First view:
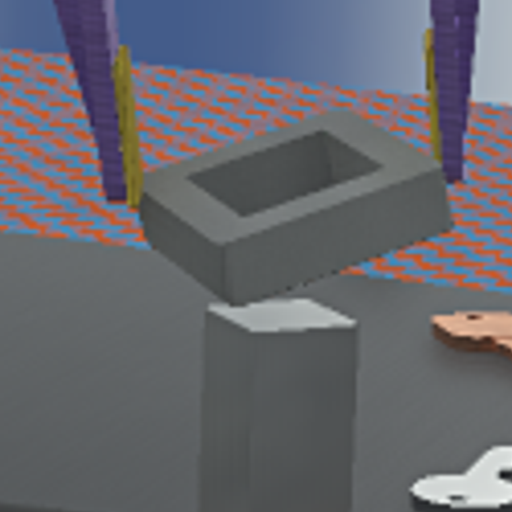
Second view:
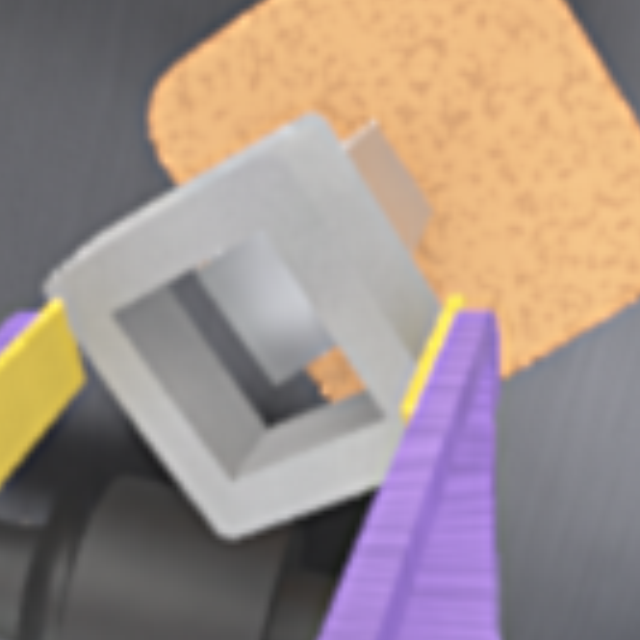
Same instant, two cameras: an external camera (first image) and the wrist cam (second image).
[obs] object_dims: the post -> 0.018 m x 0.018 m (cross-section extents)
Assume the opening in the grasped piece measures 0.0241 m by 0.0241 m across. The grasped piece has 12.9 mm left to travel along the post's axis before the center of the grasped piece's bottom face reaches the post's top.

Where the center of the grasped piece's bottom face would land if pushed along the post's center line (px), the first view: [295, 314]

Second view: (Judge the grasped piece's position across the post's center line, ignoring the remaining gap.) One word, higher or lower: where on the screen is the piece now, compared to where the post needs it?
higher
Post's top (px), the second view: [289, 292]
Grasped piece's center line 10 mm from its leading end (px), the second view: [247, 361]
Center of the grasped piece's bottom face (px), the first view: [298, 235]

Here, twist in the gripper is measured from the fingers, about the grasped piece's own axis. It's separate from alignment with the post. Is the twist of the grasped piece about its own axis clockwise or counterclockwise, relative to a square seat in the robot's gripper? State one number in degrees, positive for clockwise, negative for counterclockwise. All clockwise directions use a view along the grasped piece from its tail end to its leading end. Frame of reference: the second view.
-26.5
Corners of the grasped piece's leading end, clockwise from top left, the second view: [87, 242], [319, 105], [501, 395], [260, 488]
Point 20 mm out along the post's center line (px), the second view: [252, 345]

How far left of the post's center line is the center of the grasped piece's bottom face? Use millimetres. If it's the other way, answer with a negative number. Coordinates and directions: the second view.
-2.1

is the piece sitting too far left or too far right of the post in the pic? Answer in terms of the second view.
too far right
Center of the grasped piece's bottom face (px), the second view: [283, 316]
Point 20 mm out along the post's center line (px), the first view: [286, 191]
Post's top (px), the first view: [281, 315]

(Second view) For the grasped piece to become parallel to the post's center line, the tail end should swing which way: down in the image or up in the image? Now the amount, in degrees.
Up, 11.0 degrees

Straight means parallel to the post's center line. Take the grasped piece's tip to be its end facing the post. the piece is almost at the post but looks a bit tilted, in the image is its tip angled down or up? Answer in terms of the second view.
its tip is angled up.

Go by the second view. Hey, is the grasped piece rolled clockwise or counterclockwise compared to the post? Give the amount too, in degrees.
Clockwise, 3.5 degrees

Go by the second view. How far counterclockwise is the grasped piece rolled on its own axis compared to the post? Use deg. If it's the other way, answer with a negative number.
-3.5
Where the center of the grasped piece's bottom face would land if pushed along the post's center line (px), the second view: [305, 284]

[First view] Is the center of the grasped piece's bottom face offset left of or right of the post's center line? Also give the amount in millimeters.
Right, 2.2 mm

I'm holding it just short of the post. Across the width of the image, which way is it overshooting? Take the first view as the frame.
To the right.
